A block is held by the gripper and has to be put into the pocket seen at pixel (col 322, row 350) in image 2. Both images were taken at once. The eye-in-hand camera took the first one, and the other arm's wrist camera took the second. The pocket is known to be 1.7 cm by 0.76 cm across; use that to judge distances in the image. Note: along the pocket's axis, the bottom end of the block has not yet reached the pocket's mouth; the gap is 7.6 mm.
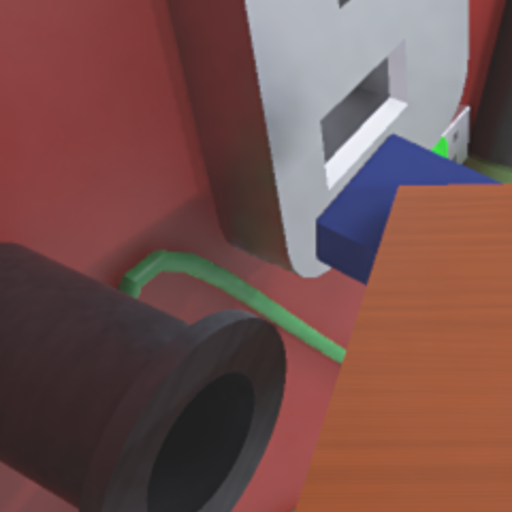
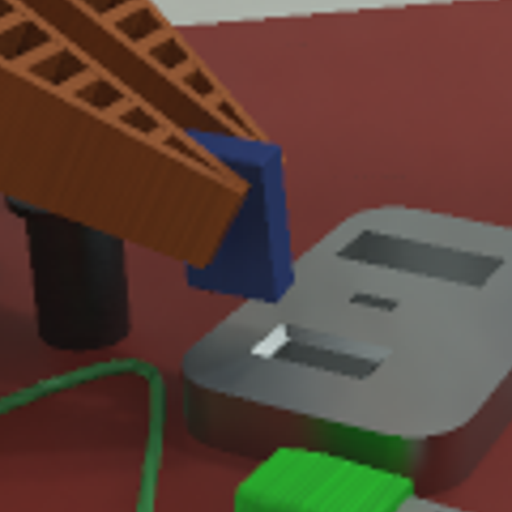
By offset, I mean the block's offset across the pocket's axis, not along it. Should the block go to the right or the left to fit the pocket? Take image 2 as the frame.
It should go to the right.
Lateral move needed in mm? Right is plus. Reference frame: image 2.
13.0 mm
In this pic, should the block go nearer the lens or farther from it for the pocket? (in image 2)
Nearer
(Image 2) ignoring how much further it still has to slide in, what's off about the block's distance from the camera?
it's too far
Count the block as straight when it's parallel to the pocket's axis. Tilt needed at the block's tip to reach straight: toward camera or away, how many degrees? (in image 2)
Toward, 7°
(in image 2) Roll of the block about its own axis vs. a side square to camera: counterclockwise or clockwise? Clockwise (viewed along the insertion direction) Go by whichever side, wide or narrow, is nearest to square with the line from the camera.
Clockwise
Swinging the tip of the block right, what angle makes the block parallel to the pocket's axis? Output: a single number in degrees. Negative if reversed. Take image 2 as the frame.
-4
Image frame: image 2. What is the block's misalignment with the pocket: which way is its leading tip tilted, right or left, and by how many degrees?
Right, 4 degrees
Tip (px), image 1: (352, 192)
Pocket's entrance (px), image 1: (368, 111)
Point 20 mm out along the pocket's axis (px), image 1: (504, 155)
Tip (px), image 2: (241, 286)
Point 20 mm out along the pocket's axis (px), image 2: (321, 238)
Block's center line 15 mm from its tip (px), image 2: (231, 207)
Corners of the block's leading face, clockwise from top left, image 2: (208, 269), (290, 285), (275, 304), (192, 287)
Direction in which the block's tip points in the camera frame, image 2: [0.02, 0.76, 0.65]
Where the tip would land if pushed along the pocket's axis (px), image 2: (243, 327)
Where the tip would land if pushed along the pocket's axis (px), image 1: (299, 173)
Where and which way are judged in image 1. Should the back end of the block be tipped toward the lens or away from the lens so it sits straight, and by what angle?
Toward the lens, 6°
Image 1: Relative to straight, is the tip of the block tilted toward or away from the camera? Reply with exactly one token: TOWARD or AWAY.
TOWARD
